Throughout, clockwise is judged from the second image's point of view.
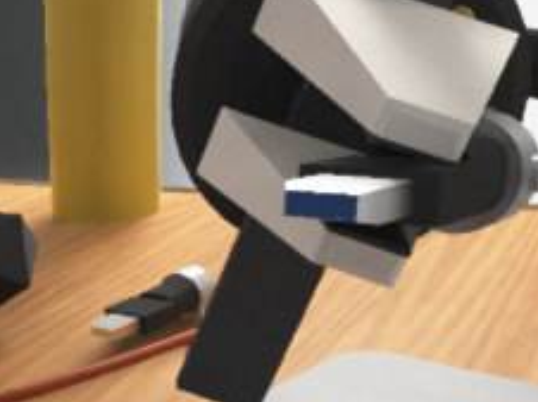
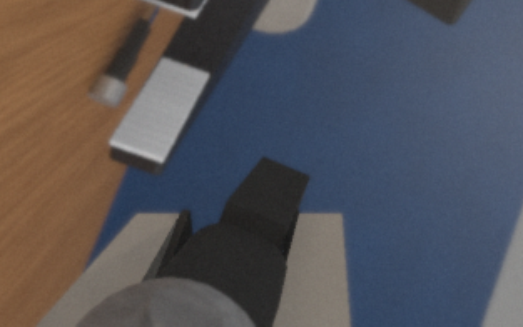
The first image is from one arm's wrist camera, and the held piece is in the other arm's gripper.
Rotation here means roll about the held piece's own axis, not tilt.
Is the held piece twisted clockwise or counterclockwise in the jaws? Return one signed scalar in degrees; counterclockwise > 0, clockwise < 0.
-20.6
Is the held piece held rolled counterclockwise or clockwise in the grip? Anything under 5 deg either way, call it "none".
Clockwise
